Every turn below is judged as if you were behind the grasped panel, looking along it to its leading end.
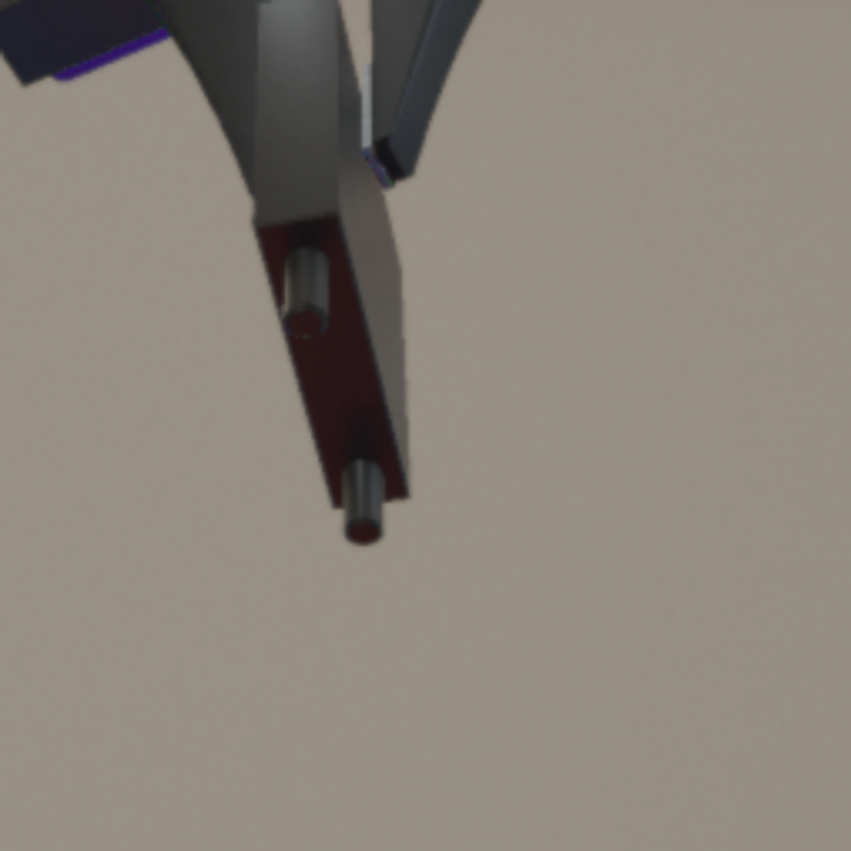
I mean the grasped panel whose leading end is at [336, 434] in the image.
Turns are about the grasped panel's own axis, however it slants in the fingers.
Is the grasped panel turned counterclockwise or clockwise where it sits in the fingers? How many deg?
14° counterclockwise
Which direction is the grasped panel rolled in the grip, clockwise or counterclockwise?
counterclockwise
